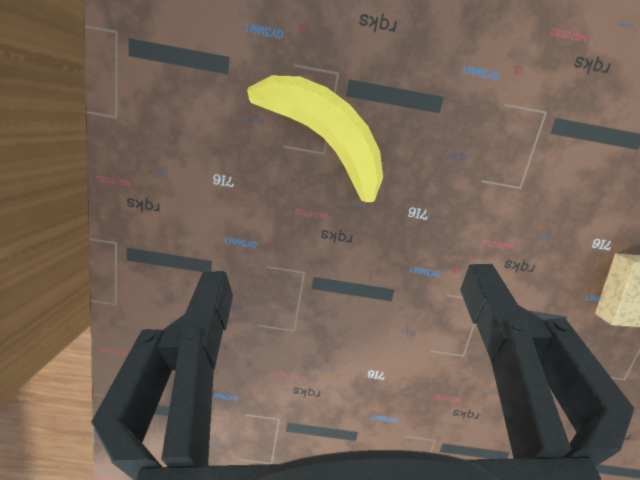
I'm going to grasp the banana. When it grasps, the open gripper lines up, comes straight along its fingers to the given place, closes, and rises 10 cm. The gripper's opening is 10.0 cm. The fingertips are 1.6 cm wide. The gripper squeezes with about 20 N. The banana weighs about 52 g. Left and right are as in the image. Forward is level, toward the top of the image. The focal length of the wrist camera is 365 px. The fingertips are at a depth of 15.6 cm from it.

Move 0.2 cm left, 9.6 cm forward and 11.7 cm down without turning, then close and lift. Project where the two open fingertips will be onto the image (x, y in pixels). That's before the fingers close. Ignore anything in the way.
(258, 74) and (411, 70)

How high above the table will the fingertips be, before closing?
3.1 cm

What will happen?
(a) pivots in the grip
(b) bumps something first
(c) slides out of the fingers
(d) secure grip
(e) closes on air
e
